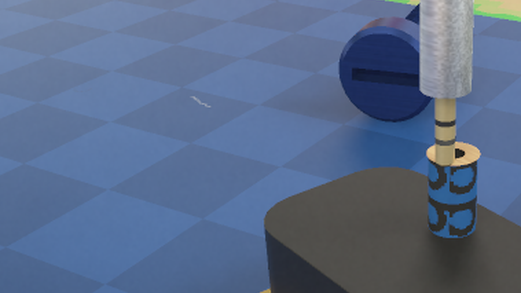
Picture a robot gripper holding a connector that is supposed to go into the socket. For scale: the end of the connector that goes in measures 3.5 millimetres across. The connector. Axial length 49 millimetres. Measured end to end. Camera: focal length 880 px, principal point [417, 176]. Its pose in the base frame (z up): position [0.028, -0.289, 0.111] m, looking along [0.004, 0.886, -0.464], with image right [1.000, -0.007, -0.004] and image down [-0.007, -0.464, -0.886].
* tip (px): [444, 163]
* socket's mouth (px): [453, 153]
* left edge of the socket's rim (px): [441, 153]
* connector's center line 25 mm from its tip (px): [446, 25]
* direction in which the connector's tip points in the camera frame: [0.00, 0.89, 0.46]
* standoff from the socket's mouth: 0.2 mm
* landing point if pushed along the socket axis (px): [444, 164]
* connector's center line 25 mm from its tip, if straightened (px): [446, 25]

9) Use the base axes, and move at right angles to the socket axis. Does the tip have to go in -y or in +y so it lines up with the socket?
+y

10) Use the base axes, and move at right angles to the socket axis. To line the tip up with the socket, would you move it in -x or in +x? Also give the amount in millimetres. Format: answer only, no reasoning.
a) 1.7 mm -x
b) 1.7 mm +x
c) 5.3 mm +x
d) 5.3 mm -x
b

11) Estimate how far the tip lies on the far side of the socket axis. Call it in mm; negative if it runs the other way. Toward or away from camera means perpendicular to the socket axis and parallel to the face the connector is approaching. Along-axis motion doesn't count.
-4.2

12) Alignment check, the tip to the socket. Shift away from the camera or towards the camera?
away

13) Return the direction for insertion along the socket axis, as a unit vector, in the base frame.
[0.00, 0.00, -1.00]

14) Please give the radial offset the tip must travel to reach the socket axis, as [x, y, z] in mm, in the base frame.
[1.7, 4.2, 0.0]

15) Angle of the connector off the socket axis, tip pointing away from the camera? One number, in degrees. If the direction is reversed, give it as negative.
0

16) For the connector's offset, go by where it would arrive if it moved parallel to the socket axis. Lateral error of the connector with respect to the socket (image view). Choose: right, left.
Left

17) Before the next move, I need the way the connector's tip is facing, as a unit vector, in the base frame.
[0.00, 0.00, -1.00]
